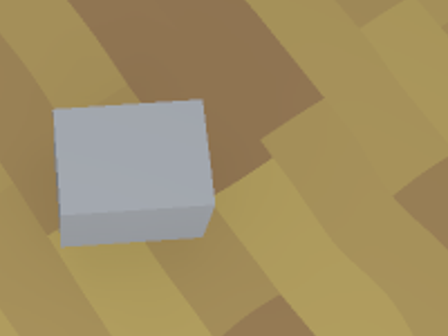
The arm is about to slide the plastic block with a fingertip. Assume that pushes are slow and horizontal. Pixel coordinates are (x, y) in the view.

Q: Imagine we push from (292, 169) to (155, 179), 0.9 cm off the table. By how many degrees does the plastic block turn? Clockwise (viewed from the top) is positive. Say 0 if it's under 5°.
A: 0
